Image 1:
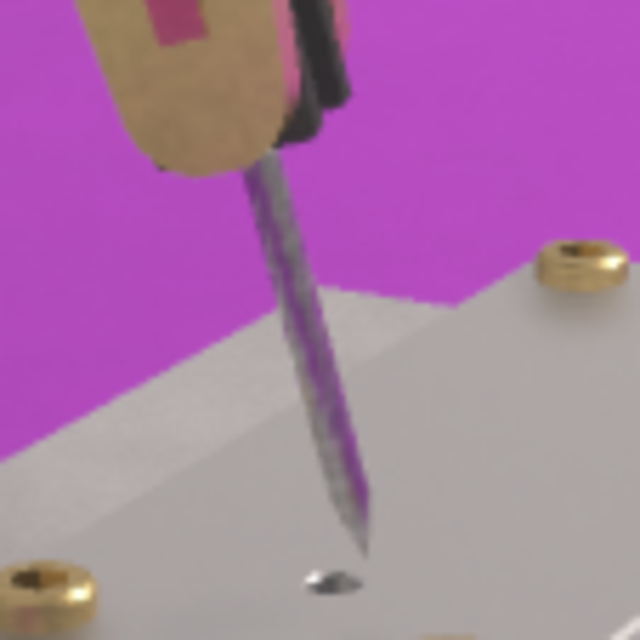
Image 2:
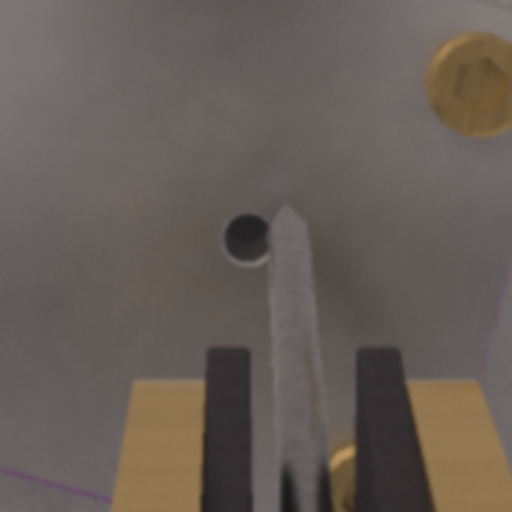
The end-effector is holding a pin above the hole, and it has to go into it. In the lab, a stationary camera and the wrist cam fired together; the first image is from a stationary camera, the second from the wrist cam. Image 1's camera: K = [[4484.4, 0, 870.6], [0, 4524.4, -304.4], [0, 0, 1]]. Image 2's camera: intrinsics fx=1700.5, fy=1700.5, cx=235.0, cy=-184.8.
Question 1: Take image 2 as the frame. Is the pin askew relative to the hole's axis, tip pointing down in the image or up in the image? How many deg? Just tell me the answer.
up, 15 degrees

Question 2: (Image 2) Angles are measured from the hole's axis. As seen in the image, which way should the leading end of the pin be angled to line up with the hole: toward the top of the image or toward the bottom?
bottom

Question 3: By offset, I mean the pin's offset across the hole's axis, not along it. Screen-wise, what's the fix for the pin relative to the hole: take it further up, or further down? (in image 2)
Take it further down on the screen.

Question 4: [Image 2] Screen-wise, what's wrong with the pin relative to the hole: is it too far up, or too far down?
It's too far up on the screen.

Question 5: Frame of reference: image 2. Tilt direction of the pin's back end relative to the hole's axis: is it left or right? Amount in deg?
0 degrees
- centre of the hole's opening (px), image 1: (334, 583)
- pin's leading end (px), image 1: (366, 555)
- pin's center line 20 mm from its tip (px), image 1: (281, 237)
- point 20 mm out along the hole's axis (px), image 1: (335, 263)
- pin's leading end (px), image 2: (286, 207)
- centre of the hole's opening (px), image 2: (248, 238)
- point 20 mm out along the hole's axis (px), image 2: (250, 309)
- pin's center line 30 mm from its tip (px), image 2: (305, 485)
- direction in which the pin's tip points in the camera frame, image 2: [0.00, -0.21, 0.98]
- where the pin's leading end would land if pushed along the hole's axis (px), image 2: (285, 199)
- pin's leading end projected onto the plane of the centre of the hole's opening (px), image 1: (365, 600)

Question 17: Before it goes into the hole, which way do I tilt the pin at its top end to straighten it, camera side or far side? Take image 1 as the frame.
Camera side

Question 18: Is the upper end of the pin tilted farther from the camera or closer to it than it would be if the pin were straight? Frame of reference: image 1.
farther
